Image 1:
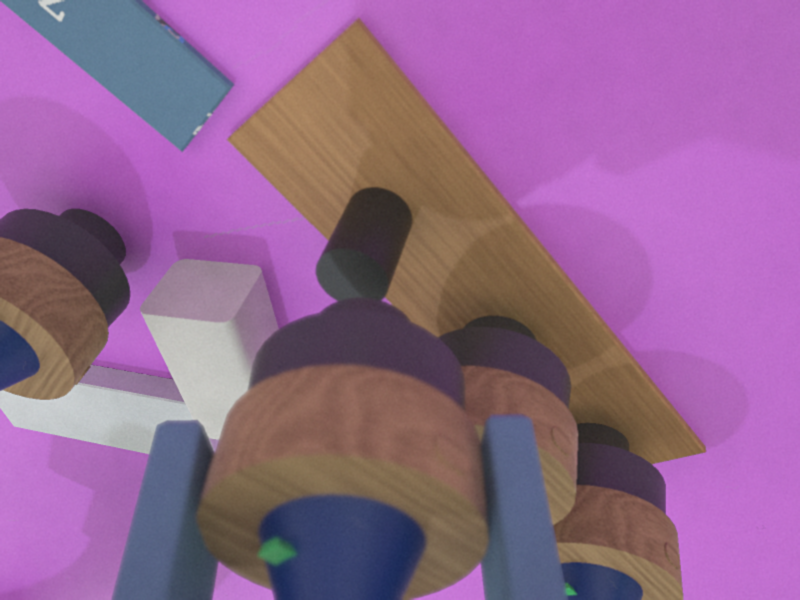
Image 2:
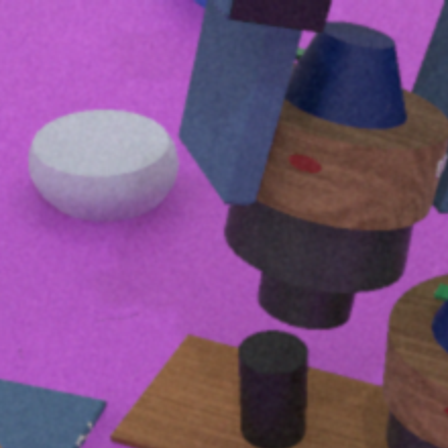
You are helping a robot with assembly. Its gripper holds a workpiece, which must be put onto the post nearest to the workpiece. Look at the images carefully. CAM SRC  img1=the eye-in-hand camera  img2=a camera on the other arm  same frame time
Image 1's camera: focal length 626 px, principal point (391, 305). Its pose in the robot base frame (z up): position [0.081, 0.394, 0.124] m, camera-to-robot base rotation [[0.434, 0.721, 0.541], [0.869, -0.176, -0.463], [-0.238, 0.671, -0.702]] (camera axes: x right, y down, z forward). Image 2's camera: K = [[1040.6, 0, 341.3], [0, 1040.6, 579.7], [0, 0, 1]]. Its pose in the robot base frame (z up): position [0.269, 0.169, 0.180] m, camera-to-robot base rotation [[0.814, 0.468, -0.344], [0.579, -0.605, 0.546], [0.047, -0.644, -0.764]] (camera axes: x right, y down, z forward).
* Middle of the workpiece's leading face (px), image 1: (363, 336)
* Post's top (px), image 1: (351, 279)
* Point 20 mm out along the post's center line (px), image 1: (322, 344)
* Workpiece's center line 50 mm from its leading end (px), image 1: (338, 576)
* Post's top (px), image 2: (273, 351)
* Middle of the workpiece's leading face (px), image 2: (304, 306)
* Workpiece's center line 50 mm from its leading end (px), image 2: (350, 73)
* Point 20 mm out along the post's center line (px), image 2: (272, 277)
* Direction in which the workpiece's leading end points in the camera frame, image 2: [-0.20, 0.73, 0.66]
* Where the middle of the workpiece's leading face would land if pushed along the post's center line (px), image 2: (303, 352)
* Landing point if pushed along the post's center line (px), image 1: (379, 294)
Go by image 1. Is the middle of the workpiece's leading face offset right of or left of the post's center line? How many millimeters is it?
Right, 7 mm
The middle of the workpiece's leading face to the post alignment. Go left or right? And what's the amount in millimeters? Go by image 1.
Left, 7 mm
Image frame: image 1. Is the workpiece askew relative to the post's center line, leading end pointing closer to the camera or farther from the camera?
Farther
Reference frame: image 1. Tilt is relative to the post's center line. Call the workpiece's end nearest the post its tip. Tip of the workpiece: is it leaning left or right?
Left.
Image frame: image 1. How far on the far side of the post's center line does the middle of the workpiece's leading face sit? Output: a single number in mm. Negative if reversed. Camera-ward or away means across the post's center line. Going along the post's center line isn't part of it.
1
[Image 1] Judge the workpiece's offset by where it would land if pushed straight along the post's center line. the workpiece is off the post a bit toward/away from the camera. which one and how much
away, 1 mm
